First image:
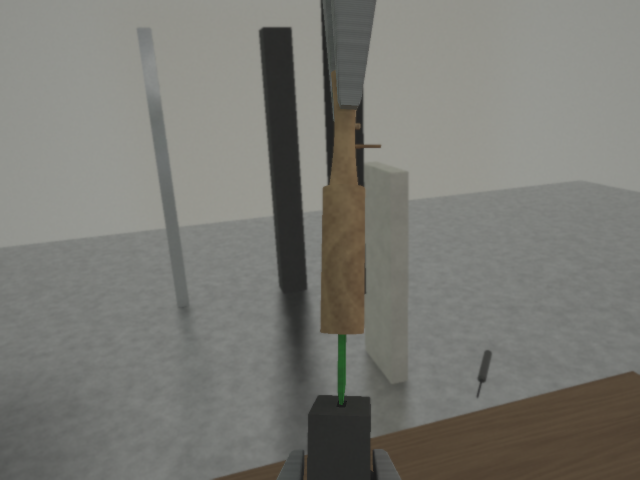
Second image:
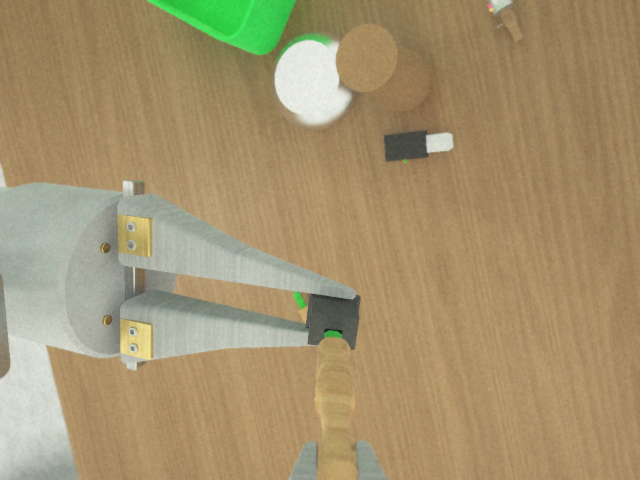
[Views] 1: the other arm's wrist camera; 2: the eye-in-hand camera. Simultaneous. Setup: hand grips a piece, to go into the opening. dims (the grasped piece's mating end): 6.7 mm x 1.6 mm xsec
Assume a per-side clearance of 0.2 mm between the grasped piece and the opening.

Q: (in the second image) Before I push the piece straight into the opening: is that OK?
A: Yes. It's lined up and straight, so guide it straight in.
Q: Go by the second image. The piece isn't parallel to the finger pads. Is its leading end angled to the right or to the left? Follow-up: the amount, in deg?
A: 0°
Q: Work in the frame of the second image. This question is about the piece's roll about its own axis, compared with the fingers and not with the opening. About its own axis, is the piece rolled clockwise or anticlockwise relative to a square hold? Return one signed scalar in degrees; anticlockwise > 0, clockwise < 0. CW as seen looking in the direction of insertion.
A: -9
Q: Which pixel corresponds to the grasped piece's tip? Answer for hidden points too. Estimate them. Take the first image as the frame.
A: (341, 403)
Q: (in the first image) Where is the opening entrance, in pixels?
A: (341, 403)
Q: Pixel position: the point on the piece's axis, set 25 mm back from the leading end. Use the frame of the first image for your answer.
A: (342, 293)
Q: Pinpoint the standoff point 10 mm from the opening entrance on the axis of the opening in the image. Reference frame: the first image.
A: (342, 359)
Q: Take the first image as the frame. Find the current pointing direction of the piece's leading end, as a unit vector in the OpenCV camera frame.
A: [-0.02, 0.99, -0.11]
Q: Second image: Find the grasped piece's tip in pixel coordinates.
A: (333, 331)
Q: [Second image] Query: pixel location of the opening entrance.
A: (333, 331)
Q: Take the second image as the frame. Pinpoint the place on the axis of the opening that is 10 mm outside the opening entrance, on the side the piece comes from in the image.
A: (333, 343)
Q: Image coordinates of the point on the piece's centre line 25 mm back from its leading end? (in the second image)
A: (333, 362)
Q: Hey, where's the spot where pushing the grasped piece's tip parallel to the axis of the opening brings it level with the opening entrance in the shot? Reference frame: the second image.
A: (333, 331)
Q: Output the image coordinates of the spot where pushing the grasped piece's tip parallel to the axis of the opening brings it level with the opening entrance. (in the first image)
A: (341, 403)
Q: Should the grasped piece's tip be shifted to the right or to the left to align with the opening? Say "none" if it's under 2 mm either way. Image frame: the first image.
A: none
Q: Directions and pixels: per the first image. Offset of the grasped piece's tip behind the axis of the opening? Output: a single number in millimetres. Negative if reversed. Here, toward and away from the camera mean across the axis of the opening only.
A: -0.1
